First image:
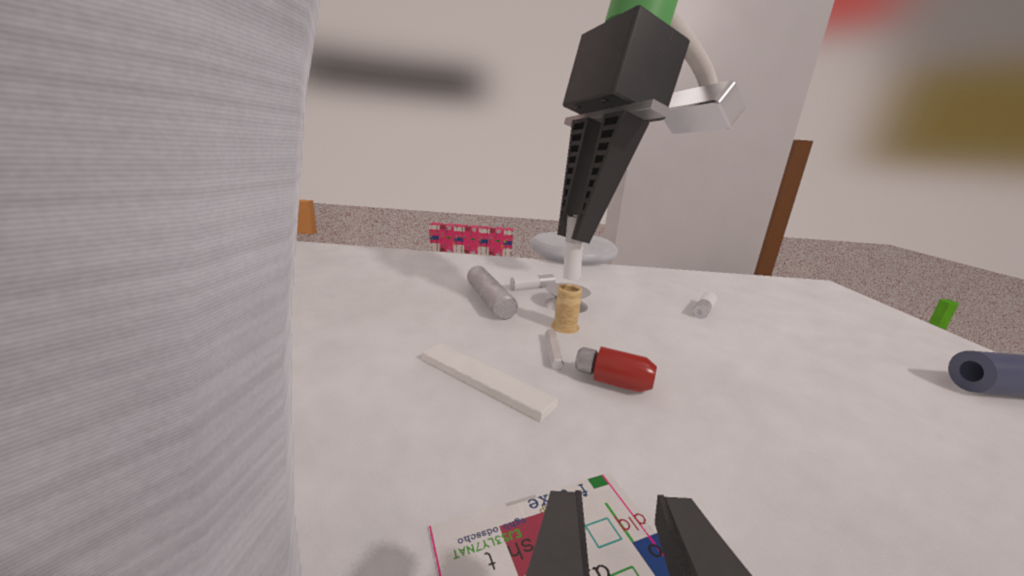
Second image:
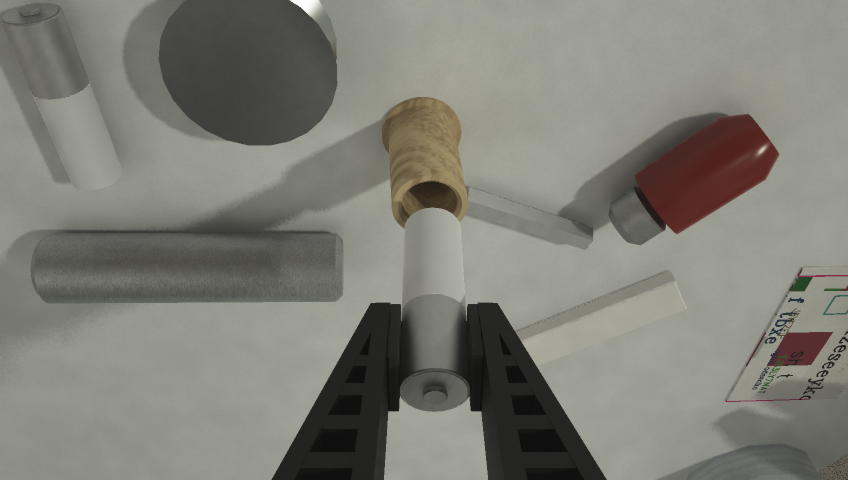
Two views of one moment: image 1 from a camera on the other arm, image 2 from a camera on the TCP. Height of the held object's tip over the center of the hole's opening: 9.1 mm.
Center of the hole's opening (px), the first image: [570, 287]
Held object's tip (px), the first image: [571, 277]
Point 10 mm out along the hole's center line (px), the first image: [571, 276]
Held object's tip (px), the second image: [432, 228]
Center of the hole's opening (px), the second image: [430, 206]
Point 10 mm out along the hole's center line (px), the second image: [432, 230]
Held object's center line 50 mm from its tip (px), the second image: [434, 392]
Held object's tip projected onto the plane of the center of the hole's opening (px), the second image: [429, 206]
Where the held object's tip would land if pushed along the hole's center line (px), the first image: [570, 287]
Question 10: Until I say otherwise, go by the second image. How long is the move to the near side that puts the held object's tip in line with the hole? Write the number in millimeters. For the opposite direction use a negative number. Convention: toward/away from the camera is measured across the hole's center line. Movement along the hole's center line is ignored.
0
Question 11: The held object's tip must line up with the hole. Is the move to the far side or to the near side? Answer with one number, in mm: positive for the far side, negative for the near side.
0
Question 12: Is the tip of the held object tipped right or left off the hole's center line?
Right
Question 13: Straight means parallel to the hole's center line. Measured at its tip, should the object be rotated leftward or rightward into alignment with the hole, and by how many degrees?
Leftward, 4°
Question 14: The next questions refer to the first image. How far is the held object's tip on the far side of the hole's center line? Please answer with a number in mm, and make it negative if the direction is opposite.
0
